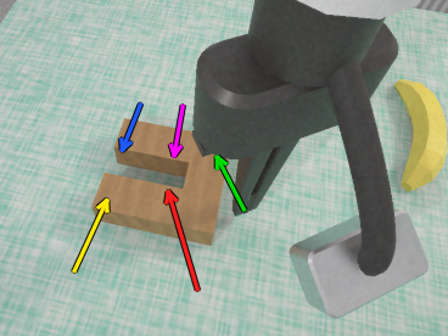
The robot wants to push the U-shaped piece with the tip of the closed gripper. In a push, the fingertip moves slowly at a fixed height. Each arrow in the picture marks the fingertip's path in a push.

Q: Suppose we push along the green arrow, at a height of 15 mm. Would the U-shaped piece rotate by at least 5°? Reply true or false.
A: true
